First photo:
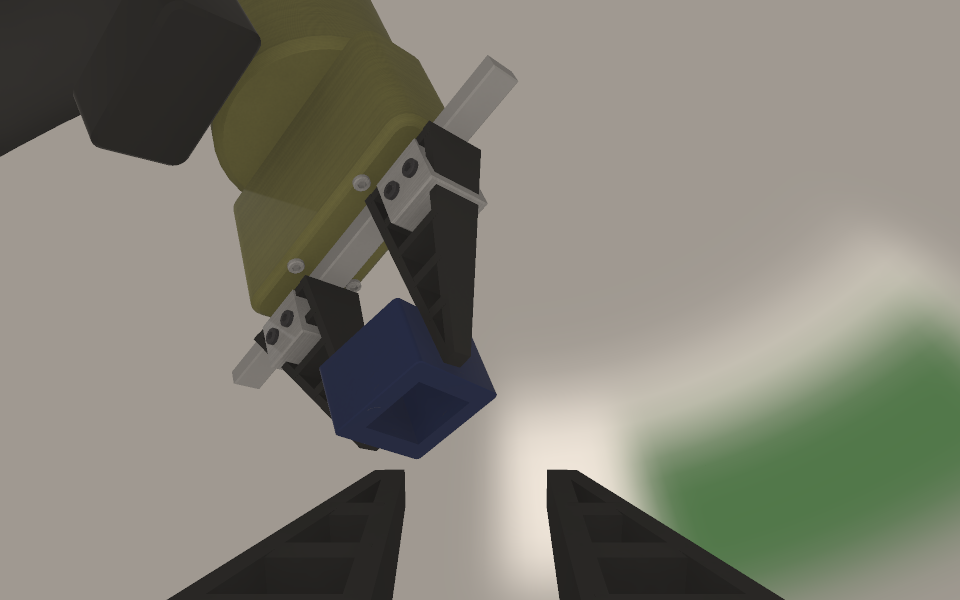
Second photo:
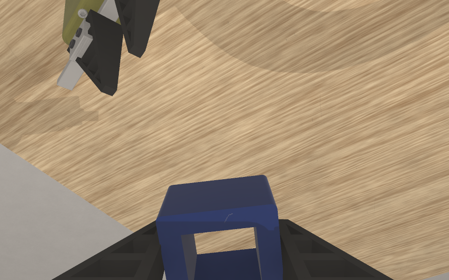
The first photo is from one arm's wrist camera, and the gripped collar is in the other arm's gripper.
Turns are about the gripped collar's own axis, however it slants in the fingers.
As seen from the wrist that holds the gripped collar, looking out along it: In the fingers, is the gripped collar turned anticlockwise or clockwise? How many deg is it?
Anticlockwise, 7°
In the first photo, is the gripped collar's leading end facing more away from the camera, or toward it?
Toward
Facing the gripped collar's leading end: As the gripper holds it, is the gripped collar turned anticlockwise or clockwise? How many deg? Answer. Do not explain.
Clockwise, 7°
